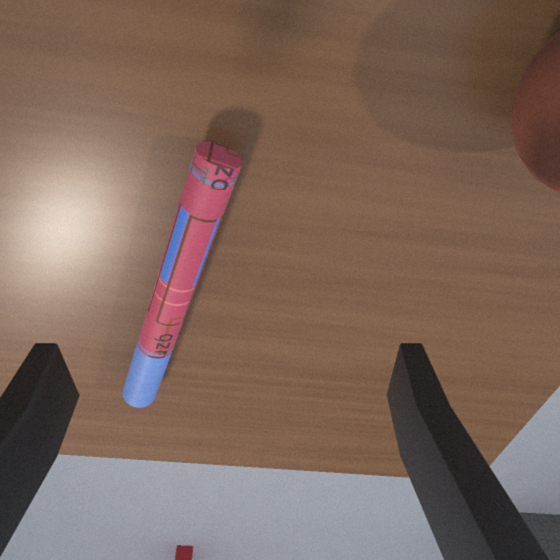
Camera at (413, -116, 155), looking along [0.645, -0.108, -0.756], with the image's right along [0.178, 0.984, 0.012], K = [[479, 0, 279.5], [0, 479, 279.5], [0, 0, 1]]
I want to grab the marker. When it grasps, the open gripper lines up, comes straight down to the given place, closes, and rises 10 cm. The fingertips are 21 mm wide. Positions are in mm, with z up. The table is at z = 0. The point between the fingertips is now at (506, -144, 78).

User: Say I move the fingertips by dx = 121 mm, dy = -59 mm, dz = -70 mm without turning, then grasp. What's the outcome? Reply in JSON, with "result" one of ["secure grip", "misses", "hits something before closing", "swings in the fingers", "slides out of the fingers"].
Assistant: {"result": "misses"}
